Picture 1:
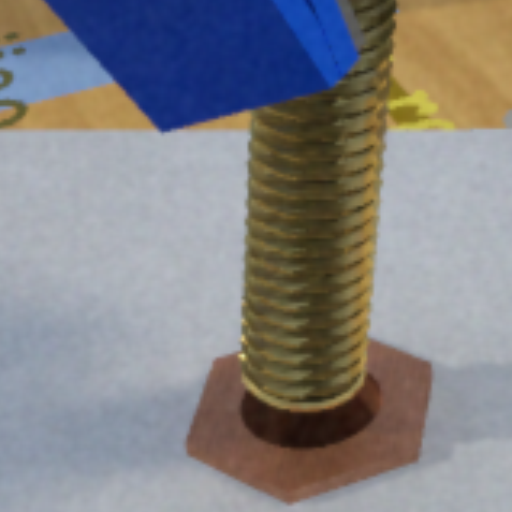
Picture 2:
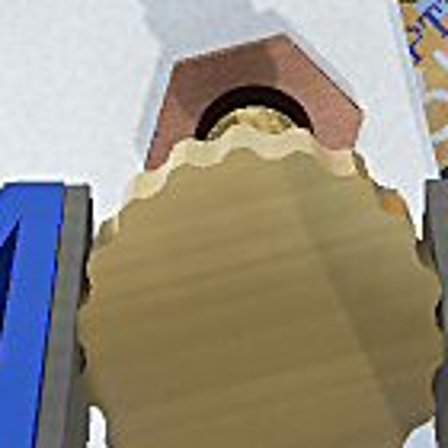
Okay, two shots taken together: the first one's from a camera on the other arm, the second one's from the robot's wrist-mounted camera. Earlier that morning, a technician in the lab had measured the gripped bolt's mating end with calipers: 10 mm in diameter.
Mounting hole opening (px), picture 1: (311,401)
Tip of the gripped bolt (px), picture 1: (302,374)
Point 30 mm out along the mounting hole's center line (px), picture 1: (266,66)
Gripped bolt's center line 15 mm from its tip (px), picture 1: (312,212)
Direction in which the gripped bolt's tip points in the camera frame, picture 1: [-0.07, 0.85, 0.52]
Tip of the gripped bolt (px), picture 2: (256,159)
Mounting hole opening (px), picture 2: (254,144)
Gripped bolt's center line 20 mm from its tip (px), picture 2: (257,221)
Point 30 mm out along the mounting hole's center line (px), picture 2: (281,294)
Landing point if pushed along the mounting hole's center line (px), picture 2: (254,148)
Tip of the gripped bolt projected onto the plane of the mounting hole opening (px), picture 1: (306,401)
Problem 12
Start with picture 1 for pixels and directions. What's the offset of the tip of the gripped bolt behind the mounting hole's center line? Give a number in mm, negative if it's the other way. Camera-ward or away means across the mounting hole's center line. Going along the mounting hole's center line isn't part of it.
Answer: 0.2
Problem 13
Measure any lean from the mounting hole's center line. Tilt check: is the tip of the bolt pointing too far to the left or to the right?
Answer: left
